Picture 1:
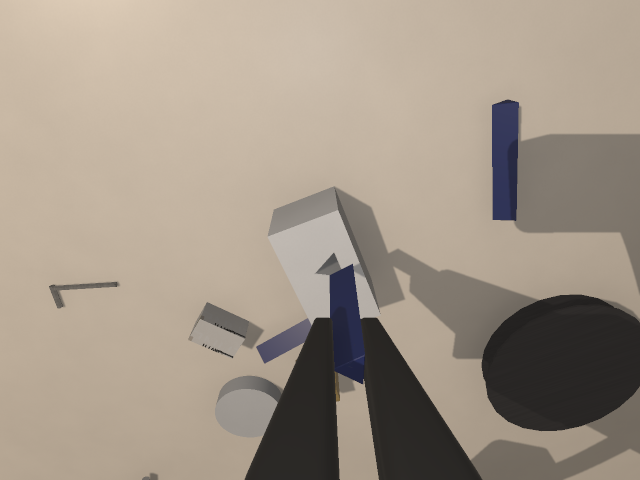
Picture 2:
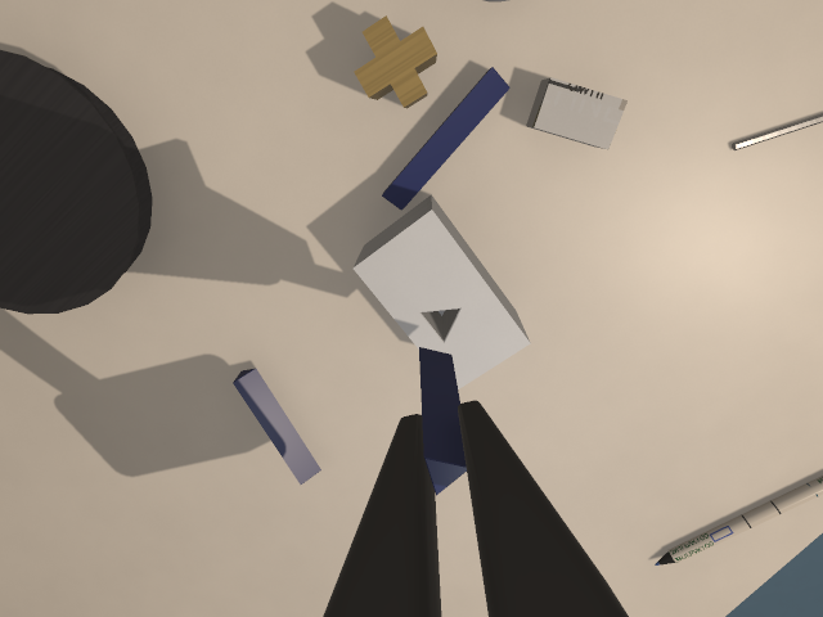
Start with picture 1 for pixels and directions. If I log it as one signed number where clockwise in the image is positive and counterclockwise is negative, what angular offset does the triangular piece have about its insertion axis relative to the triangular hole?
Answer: 22°
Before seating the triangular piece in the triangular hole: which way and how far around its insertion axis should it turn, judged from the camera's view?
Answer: counterclockwise 22°
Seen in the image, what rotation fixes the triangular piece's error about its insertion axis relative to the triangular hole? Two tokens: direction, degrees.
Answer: anticlockwise 22
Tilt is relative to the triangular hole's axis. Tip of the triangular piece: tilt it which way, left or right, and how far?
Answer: 2° to the left
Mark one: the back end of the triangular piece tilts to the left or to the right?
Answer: left
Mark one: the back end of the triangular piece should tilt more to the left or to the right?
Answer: right
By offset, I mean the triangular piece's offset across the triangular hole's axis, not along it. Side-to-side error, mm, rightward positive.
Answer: 6.0 mm
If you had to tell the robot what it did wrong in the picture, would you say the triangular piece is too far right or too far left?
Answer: I'd say it's too far right.
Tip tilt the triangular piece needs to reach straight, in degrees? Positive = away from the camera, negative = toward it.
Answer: -2°
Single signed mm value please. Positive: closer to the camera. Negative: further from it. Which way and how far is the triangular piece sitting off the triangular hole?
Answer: 5.5
